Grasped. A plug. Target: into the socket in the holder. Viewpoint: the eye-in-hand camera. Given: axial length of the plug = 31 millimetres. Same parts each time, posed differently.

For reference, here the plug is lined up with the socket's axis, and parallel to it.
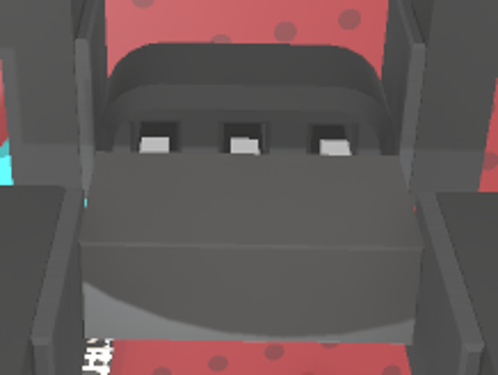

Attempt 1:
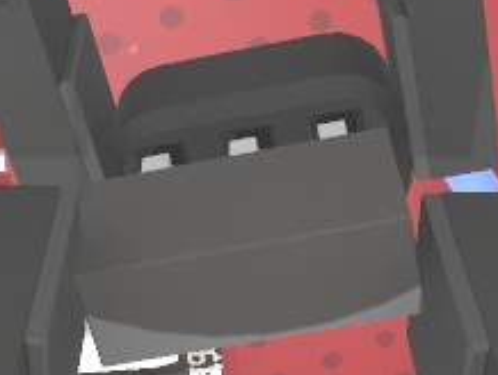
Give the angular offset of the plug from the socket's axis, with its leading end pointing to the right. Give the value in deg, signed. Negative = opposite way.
0
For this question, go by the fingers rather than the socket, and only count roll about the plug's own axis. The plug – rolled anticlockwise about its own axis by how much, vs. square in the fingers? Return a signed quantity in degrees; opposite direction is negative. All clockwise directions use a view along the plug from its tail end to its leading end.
13
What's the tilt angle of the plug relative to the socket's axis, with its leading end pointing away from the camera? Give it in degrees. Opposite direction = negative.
0
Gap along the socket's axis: 0.2 mm

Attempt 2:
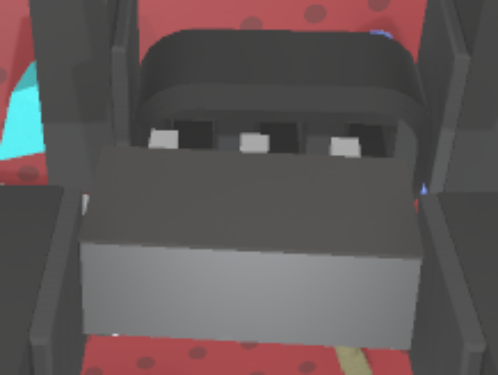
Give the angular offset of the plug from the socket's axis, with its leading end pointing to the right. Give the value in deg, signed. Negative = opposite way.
2
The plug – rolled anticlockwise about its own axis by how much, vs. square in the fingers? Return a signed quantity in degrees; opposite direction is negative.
0
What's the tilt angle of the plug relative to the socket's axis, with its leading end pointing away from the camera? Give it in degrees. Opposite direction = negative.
7
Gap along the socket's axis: 1.0 mm

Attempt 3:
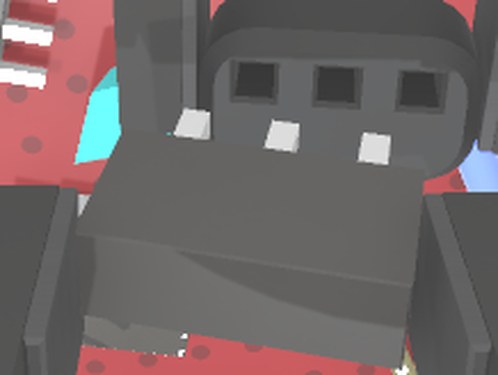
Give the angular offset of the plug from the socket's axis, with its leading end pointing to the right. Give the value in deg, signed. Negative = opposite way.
8
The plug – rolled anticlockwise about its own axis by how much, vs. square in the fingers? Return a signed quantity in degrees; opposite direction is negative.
1
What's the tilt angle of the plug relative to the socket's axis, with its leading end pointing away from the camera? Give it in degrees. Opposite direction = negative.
-5
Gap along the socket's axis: 14.0 mm

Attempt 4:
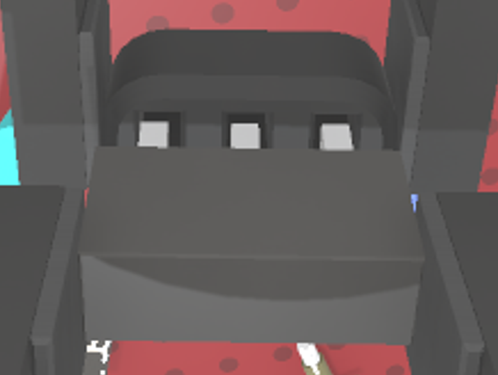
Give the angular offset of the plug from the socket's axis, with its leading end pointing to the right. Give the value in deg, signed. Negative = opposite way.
0
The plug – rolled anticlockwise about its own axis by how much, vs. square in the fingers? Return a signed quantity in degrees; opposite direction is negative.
0
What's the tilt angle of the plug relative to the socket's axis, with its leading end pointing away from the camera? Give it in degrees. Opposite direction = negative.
-3
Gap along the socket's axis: 3.3 mm

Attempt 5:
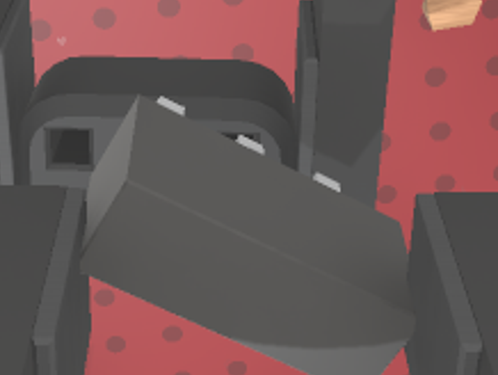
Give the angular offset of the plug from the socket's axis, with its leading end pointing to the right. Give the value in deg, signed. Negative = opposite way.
-2
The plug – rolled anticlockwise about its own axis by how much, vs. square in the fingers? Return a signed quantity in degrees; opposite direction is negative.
-28
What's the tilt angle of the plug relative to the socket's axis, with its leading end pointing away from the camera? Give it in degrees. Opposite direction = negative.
-2
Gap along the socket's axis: 8.6 mm

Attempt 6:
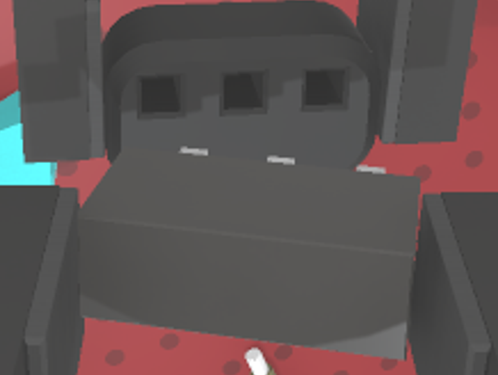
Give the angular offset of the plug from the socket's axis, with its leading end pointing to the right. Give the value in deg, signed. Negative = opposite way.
16
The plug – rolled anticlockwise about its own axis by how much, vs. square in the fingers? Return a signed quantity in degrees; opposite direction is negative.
0
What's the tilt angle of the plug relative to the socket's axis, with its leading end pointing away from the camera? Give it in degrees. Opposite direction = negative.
12
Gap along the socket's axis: 13.6 mm
